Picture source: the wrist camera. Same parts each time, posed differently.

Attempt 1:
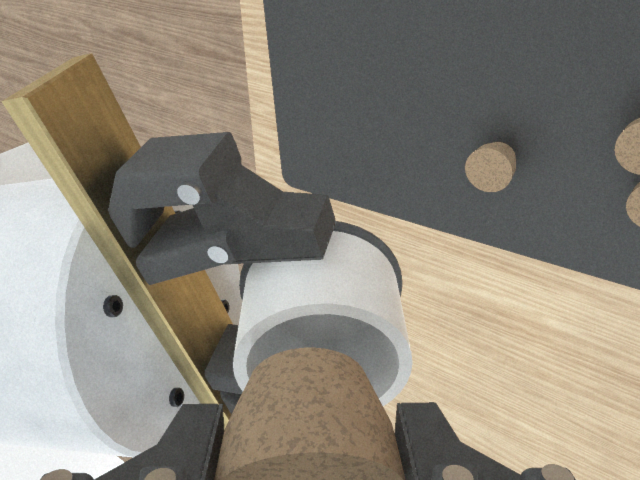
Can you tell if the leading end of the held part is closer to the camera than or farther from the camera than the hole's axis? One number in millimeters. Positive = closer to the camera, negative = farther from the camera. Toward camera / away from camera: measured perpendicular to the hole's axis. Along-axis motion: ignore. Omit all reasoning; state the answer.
0
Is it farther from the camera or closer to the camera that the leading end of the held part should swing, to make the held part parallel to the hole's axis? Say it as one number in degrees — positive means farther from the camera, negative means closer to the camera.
4

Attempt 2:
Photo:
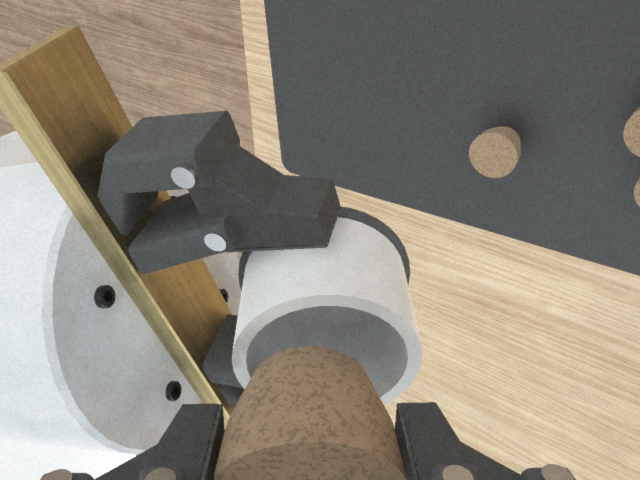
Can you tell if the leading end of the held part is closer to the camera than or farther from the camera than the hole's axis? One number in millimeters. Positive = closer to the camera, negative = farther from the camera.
-6
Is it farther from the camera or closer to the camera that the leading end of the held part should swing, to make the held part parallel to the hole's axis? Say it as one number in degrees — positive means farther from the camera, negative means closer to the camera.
-1

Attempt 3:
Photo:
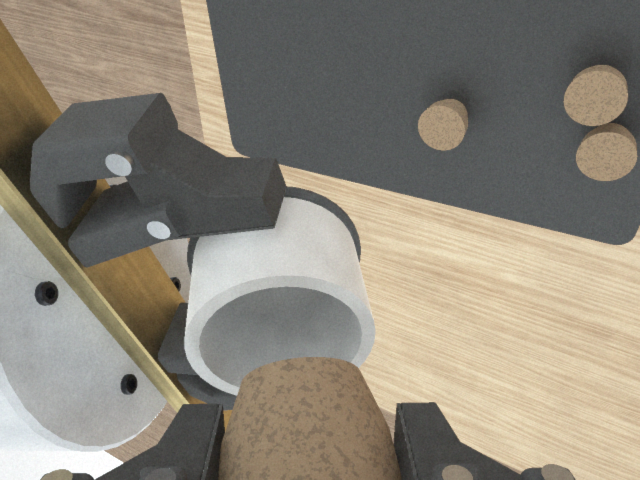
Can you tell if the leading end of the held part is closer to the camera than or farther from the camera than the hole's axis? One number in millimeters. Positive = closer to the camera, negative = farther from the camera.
-6
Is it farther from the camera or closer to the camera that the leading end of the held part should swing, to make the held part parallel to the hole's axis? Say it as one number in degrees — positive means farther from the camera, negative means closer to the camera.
15

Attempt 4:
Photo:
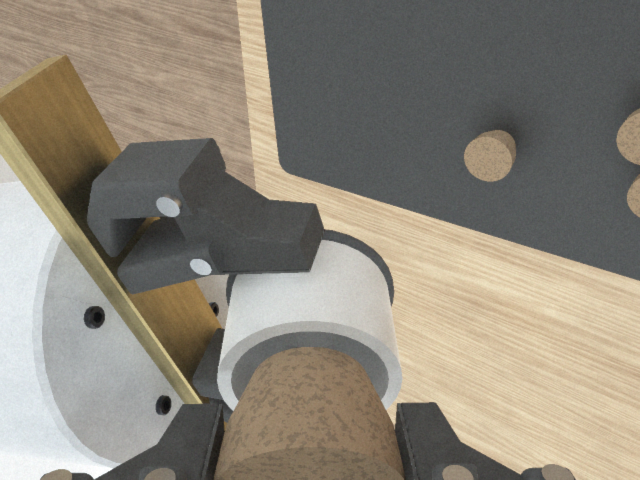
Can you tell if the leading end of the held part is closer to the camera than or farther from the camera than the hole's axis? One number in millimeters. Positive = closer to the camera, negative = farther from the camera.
0
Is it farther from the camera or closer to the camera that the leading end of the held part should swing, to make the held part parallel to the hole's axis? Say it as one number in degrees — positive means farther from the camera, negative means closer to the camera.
0

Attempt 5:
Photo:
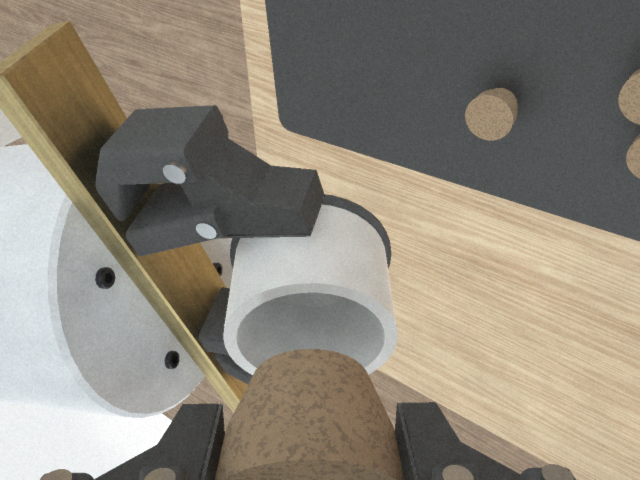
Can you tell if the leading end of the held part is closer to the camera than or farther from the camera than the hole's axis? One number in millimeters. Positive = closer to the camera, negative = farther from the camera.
0
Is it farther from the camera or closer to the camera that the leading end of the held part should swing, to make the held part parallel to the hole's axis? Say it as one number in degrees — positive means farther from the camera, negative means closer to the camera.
0

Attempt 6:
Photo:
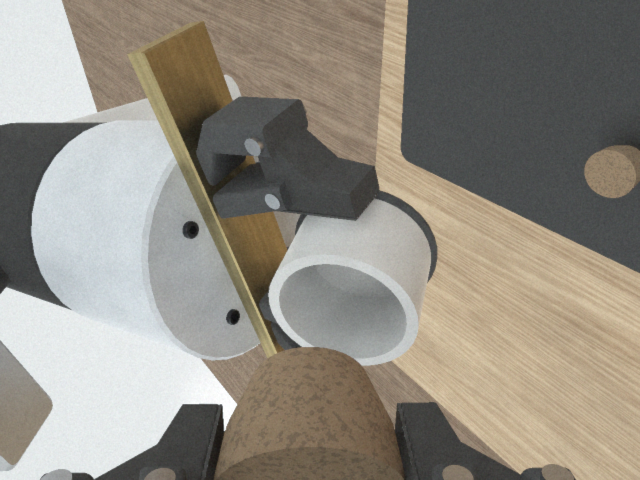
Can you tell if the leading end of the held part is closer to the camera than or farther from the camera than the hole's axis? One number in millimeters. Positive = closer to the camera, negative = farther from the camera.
4
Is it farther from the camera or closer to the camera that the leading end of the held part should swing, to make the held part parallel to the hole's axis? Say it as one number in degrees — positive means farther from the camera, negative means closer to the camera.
-5

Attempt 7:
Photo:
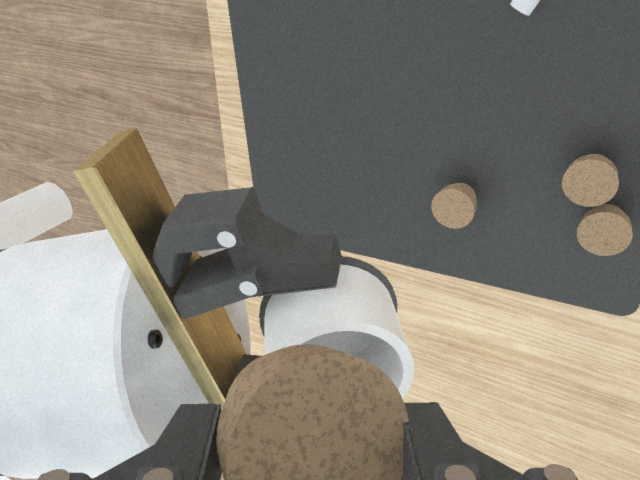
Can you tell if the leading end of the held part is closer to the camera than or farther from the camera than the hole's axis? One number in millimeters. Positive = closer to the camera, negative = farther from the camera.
13
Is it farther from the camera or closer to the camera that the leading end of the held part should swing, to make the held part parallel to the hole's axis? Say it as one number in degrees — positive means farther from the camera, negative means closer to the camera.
-27

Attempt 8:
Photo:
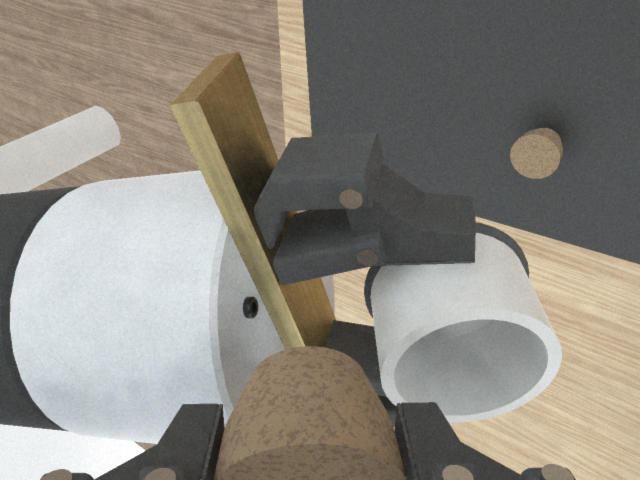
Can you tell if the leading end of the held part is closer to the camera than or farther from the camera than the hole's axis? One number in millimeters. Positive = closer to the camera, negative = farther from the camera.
6
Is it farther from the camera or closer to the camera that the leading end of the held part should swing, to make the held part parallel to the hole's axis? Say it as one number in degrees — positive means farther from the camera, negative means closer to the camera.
-1
